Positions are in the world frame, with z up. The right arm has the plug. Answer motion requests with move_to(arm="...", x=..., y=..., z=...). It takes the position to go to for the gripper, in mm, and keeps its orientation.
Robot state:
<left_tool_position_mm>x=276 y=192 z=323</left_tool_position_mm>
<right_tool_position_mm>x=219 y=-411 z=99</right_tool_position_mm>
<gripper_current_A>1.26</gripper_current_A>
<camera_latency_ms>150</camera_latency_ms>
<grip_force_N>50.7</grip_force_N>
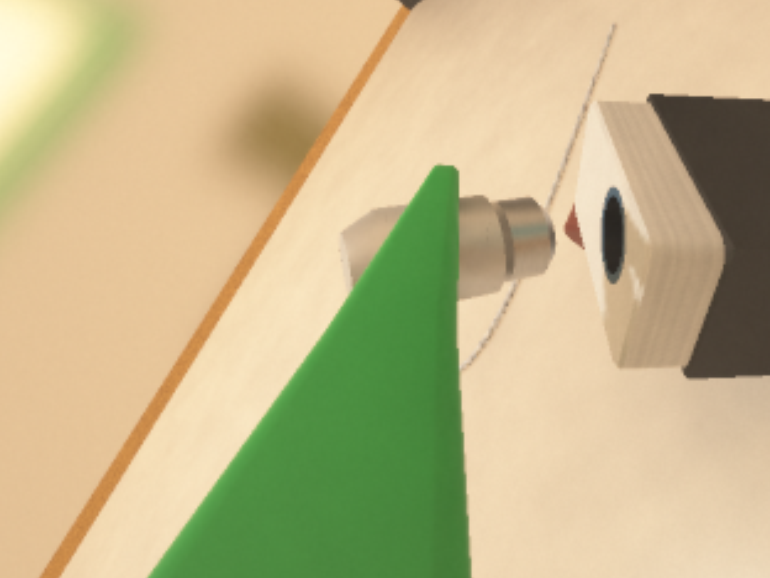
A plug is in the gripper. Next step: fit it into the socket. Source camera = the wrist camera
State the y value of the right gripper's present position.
-411 mm
